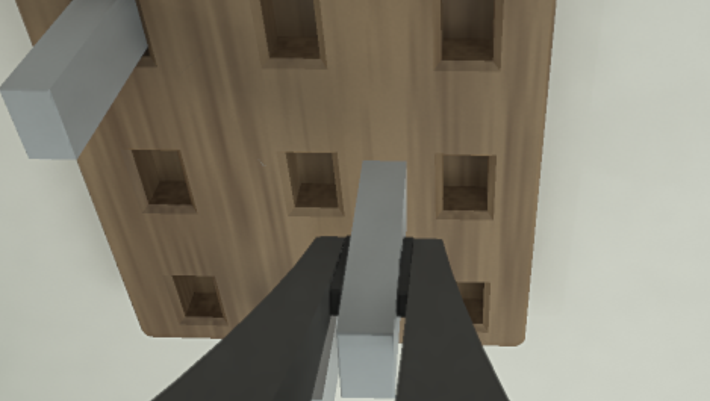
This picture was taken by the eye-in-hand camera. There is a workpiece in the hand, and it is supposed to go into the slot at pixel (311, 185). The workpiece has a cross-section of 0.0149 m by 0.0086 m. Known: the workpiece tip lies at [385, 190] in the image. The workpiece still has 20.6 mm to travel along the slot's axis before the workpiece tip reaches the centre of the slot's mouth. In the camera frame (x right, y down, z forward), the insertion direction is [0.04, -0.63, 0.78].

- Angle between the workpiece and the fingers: 19 degrees
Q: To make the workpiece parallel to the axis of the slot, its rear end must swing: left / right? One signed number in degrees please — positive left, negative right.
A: 1
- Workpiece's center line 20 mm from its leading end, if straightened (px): [375, 263]
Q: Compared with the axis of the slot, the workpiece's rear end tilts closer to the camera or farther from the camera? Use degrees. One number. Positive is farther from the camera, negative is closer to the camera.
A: -5
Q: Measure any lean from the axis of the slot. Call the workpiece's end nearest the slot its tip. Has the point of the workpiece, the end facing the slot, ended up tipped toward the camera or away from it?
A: Away from it
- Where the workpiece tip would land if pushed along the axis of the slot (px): [394, 128]
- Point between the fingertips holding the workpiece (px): [380, 246]
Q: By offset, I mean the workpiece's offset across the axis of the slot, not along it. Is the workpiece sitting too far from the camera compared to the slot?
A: No
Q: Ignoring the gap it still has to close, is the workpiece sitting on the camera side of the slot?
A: Yes
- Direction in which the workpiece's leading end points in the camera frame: [0.01, -0.57, 0.82]
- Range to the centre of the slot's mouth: 18.8 cm
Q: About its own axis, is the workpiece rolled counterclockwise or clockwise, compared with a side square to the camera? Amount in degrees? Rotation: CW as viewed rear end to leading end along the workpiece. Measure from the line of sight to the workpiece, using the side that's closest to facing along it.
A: 6 degrees counterclockwise
